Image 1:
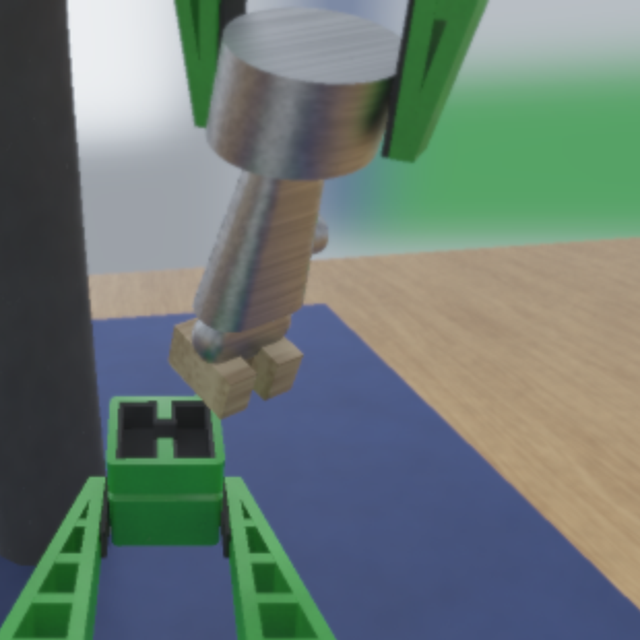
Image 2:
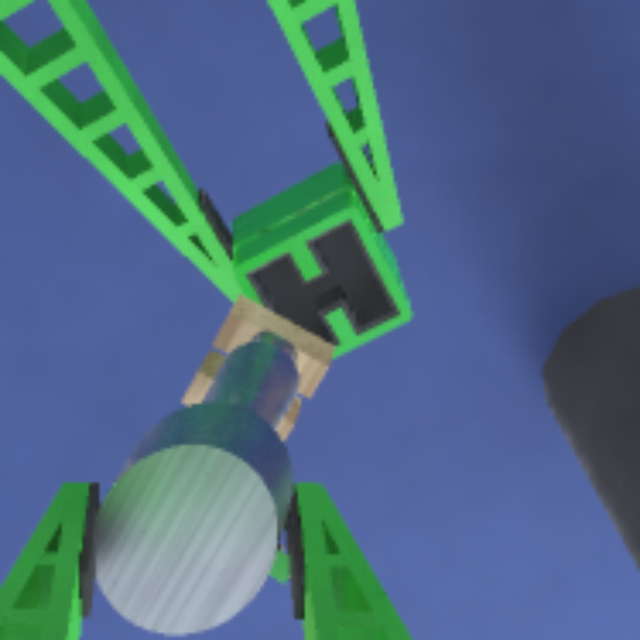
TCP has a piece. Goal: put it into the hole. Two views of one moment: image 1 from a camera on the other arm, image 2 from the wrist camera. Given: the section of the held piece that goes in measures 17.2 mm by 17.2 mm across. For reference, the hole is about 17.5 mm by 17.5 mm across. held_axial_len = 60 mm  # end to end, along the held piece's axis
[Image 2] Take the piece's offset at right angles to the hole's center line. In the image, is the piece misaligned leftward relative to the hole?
Yes

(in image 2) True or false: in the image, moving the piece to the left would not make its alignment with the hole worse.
False

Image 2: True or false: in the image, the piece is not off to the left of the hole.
False

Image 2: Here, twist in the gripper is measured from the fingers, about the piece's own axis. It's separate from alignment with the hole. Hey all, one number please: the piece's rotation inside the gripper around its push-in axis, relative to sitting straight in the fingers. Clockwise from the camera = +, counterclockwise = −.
25.9°

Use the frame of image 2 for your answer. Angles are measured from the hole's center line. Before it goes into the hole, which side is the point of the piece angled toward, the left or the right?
It's angled toward the right.

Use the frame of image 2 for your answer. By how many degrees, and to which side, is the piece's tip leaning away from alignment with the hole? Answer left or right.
10.5 degrees, right

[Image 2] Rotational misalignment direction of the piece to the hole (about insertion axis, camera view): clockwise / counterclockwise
counterclockwise

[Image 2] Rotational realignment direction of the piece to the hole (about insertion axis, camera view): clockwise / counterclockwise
clockwise

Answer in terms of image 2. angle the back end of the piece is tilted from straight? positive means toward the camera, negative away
+7.1°

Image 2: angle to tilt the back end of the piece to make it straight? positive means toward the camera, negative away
-7.1°

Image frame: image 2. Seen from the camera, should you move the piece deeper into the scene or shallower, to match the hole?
Shallower

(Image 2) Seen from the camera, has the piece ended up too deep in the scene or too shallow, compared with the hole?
Too deep
